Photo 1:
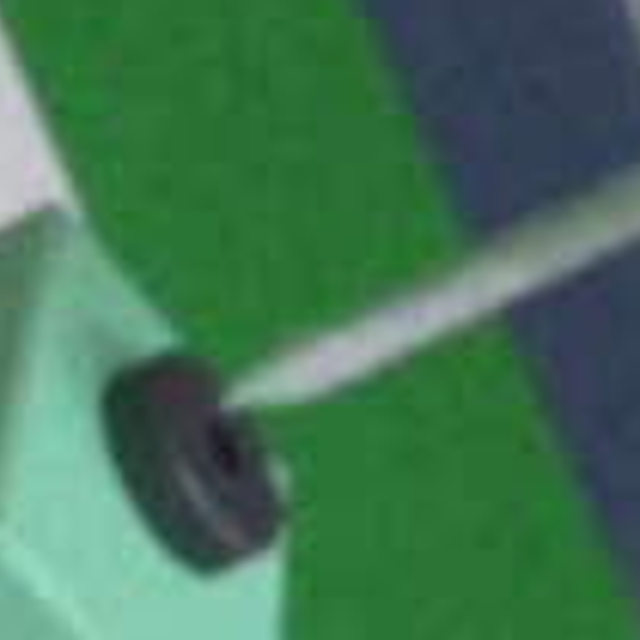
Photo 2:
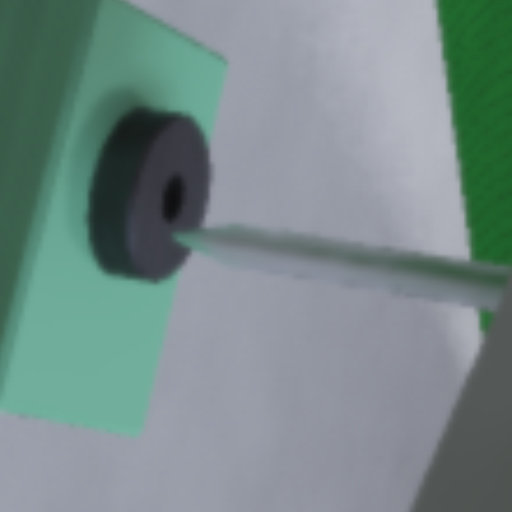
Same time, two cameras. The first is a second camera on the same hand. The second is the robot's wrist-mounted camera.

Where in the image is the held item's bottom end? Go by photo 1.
(221, 405)

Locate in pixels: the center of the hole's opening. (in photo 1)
(223, 447)

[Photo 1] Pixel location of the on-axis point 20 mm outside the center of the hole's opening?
(497, 314)

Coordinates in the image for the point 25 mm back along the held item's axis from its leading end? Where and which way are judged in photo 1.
(582, 228)

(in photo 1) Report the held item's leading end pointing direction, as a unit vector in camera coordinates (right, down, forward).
[-0.89, 0.42, 0.17]

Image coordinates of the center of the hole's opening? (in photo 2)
(173, 198)

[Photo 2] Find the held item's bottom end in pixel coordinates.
(174, 235)

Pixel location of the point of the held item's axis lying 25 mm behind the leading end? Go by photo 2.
(449, 280)

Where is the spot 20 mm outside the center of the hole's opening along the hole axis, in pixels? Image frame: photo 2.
(385, 231)

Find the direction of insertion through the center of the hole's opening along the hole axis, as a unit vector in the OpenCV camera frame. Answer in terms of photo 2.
[-0.95, -0.09, 0.30]

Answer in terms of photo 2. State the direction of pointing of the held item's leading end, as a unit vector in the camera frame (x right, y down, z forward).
[-0.95, -0.09, 0.30]

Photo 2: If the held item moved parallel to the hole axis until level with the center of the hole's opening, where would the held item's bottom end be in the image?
(139, 230)

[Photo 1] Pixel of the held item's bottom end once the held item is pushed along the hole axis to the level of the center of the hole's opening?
(175, 428)

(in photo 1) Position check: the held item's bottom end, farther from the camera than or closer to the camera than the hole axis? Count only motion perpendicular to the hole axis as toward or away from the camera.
closer

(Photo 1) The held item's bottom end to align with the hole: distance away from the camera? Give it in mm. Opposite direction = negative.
5.6

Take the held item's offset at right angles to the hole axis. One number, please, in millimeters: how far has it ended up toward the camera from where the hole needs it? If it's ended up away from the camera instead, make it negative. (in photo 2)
+5.2 mm
